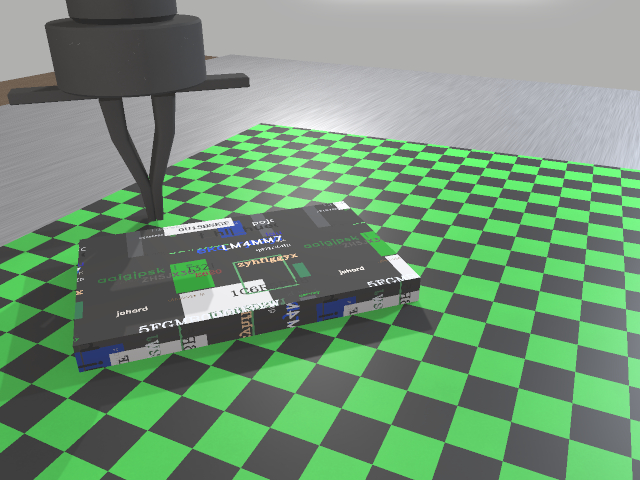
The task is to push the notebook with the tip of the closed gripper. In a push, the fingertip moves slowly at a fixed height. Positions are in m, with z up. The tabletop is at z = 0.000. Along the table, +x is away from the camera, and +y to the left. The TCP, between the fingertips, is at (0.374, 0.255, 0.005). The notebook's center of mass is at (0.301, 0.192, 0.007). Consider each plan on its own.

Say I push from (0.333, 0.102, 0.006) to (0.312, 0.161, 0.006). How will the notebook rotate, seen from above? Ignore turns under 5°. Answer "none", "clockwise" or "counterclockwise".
none

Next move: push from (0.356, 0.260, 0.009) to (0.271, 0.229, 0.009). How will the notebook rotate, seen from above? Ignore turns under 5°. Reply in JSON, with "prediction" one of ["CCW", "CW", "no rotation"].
{"prediction": "CCW"}

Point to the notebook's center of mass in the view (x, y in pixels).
(239, 268)

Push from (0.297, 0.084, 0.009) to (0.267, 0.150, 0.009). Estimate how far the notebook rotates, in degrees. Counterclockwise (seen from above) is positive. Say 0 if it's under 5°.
-16

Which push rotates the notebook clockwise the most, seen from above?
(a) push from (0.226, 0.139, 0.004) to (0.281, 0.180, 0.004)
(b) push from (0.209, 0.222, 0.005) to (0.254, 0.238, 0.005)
(b)

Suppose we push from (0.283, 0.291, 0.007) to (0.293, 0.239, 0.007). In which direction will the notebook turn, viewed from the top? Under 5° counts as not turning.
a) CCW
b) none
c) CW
b

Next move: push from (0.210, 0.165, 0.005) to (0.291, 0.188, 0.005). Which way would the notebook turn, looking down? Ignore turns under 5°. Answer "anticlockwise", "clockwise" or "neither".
neither

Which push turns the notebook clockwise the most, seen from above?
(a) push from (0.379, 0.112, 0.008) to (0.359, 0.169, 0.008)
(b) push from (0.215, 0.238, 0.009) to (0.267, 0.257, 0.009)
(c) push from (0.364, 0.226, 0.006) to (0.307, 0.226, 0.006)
(b)

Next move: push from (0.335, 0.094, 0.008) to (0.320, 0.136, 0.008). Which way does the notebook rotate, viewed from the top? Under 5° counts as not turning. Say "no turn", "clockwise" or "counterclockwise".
no turn

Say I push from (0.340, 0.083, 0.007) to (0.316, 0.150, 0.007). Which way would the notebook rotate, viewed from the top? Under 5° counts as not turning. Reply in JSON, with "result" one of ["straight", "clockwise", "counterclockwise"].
{"result": "straight"}

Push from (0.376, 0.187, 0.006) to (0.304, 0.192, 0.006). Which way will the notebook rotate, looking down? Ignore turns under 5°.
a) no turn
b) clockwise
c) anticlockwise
a
